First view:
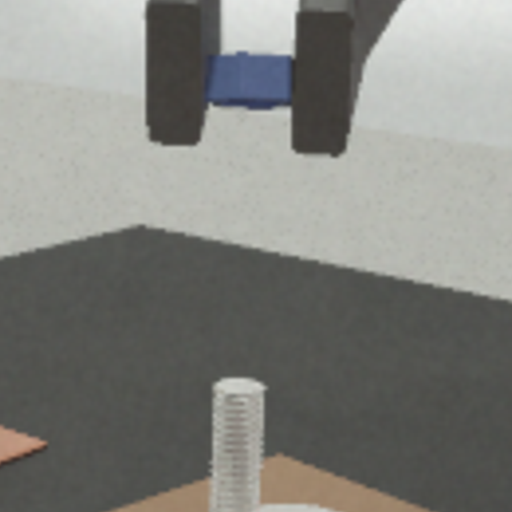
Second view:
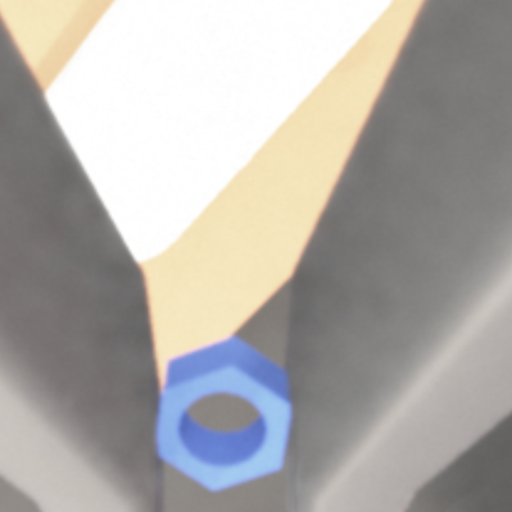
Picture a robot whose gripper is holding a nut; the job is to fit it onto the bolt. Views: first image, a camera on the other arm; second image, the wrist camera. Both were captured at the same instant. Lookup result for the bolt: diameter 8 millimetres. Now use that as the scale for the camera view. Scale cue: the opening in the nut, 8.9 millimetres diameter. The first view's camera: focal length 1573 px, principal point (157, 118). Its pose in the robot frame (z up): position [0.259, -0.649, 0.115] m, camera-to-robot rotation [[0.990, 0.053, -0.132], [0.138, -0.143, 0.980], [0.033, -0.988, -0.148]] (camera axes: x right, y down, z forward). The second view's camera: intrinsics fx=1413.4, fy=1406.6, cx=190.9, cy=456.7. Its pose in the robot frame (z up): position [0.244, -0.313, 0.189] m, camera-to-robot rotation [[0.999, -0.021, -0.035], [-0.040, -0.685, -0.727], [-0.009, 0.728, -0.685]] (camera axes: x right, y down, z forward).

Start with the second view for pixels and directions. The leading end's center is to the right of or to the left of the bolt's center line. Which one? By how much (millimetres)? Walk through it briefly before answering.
Leading end at (224, 396), bolt at (222, 148)
Gap along the axis ≈ 43.9 mm
Pushed straight on, it lands at (221, 153)
Its miss has a component of 0.1 px left
Scale that way ≈ 7.96 px/mm
Offset = 0.1 / 7.96 = 0.0 mm
So: 0.0 mm
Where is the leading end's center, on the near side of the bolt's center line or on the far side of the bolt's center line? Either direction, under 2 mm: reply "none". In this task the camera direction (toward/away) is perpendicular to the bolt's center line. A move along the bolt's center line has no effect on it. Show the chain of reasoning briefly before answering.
The second view: leading end at (224, 396), bolt at (222, 148)
The first view: leading end at (250, 104), bolt at (239, 385)
Let g be the gap along the axis, d the offset away from the second view's camera, and s the offset to the right in the second view
s ≈ 0.0 mm
In the second view it looks 25.5 mm out along the axis: 0.56 g + 0.83 d = 25.5
In the first view it looks 41.5 mm out along the axis: 0.95 g - 0.31 d - 0.03 s = 41.5
Solving: g = 44.0 mm, d = 1.0 mm
So: none
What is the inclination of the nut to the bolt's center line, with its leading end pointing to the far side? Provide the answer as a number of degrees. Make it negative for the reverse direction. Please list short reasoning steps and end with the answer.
If it were straight, the nut would be seen about 44° from end-on
It's seen about 30° from end-on
Its tail end leans 44 - 30 = 14° to the near side, so its leading end points to the far side
So: 14
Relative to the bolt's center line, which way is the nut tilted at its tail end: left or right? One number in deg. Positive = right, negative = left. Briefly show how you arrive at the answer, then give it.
Leading end at (224, 396)
10 mm back along its center line: (221, 446)
If it were straight, that would be at (225, 466)
The difference has a component of 3.3 px left
At about 10.09 px/mm, that's 3.3 / 10.09 = 0.3 mm
Its tail end leans asin(0.3 / 10) = 2° that way, so its leading end points right
So: -2
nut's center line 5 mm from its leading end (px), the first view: (252, 71)
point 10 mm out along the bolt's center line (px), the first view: (242, 322)
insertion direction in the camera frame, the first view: [-0.03, 0.99, 0.15]
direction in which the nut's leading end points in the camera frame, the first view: [-0.04, 0.99, -0.11]
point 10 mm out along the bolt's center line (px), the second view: (222, 195)
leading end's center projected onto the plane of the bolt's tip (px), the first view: (239, 387)
